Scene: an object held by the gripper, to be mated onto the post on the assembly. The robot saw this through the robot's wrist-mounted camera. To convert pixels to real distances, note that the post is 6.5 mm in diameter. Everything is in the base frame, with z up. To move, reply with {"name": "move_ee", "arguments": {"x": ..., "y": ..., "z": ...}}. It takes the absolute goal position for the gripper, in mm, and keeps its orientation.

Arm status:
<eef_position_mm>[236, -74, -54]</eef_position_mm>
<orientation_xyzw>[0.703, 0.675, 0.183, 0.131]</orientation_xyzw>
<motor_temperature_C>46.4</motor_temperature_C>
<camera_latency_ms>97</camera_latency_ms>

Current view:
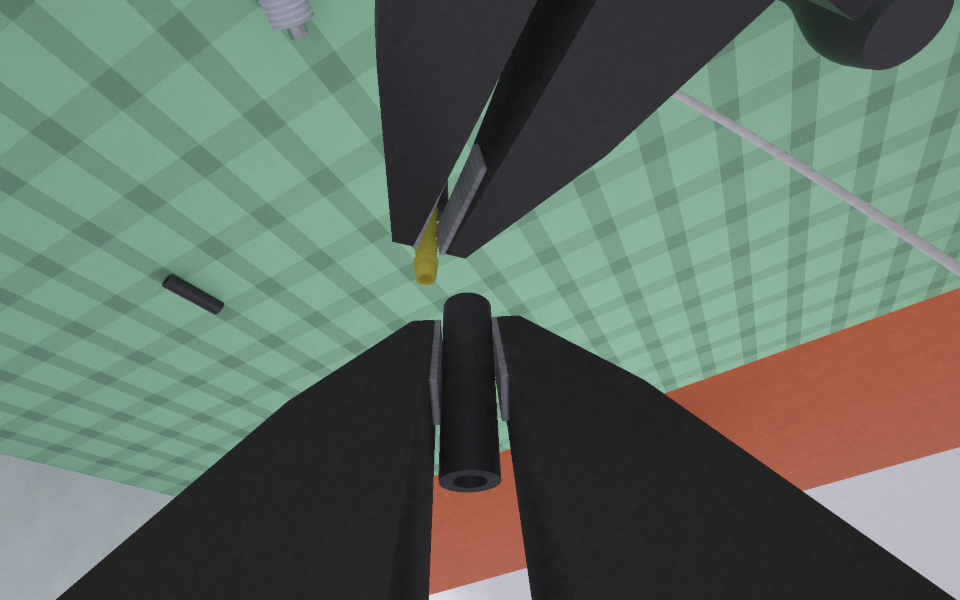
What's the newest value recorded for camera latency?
97 ms

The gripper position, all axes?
[236, -74, -54]

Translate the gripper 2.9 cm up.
{"name": "move_ee", "arguments": {"x": 236, "y": -74, "z": -25}}
